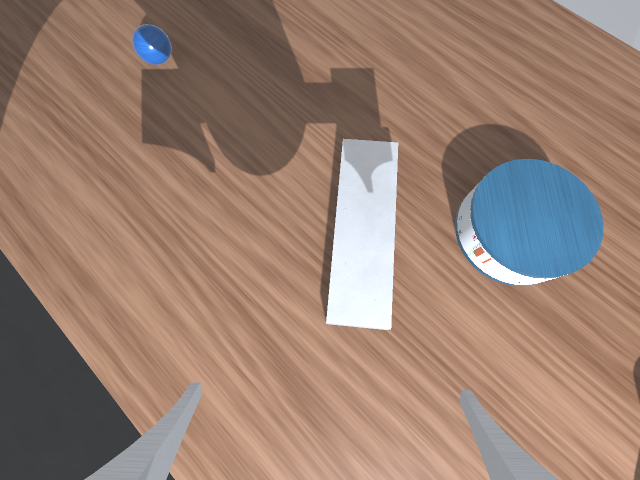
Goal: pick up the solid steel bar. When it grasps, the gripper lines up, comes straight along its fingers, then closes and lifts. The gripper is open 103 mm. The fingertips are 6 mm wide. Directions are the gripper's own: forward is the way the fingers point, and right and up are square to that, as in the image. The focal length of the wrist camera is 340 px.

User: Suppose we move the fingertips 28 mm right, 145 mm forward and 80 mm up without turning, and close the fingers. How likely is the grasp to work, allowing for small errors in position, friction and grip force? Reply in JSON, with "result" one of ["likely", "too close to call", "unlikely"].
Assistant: {"result": "unlikely"}

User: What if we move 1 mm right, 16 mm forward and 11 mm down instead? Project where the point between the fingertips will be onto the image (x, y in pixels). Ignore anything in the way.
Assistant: (332, 384)

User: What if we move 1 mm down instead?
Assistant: (329, 392)
